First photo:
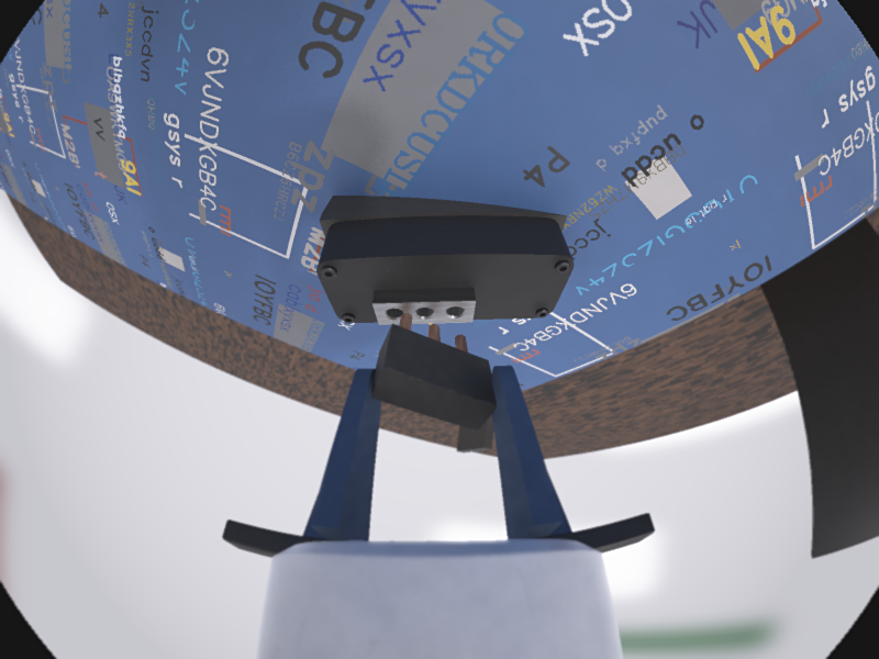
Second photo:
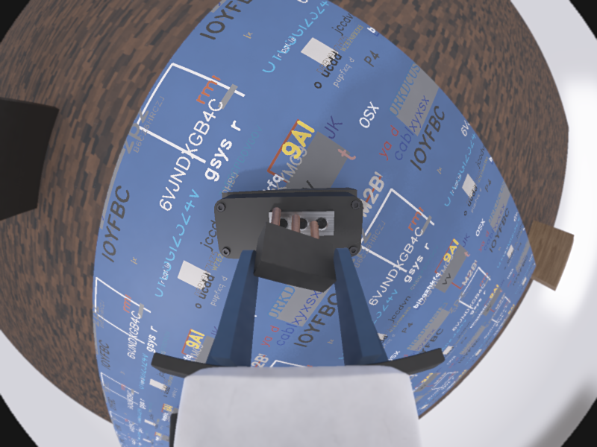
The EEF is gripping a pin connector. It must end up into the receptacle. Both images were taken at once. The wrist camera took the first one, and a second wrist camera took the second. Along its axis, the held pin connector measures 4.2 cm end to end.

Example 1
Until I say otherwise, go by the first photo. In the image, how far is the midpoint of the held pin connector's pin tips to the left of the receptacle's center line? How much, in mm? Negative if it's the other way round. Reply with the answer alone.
-3.6

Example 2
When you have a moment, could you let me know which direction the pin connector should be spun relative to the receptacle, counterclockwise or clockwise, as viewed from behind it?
Counterclockwise

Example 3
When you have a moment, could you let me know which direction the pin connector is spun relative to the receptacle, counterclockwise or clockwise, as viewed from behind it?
Clockwise

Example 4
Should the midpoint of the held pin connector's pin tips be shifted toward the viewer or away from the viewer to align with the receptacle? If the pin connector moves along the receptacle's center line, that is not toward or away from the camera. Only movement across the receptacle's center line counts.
Toward

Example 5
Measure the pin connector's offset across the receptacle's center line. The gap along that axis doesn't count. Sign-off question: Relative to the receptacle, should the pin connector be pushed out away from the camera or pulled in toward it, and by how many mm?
In toward the camera, 5.2 mm

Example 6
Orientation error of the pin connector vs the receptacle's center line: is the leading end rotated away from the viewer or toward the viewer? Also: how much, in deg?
Away, 27°

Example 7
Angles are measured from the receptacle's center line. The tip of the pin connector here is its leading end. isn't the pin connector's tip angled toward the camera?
no

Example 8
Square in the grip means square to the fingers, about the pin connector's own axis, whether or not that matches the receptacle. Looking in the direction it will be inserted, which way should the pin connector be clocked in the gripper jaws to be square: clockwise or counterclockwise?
Counterclockwise

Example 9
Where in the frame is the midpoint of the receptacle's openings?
[424, 313]

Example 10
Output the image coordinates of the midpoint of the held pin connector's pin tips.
[433, 328]

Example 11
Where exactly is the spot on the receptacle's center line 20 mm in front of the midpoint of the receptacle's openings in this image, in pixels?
[425, 359]

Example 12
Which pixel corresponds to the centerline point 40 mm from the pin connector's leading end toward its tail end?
[435, 398]

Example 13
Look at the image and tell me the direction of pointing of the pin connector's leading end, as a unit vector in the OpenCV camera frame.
[-0.03, -0.51, 0.86]

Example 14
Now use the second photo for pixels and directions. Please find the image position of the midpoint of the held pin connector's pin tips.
[295, 217]

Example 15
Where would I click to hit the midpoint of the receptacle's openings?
[301, 224]

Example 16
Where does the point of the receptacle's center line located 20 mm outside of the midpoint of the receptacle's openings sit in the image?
[302, 234]

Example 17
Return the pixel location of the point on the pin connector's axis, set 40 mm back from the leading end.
[295, 275]

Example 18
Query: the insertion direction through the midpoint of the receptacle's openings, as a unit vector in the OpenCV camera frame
[0.00, -0.25, 0.97]

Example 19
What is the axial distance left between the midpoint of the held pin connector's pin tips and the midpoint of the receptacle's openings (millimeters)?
4.0 mm

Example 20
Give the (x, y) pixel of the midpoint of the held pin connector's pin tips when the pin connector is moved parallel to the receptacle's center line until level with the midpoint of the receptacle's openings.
[295, 215]

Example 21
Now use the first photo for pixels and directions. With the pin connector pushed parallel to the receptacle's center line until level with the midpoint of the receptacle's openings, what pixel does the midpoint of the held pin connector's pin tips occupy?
[433, 320]
